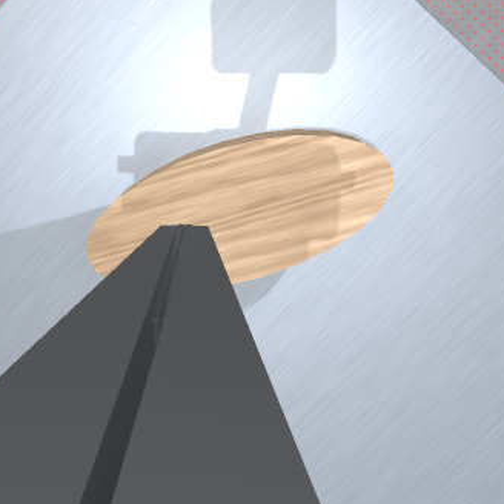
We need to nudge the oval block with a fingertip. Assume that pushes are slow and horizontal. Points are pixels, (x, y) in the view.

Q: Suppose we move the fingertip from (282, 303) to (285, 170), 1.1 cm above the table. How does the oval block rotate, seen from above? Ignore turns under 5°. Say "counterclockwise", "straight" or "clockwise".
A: counterclockwise

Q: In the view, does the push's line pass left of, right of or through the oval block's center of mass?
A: Right of it
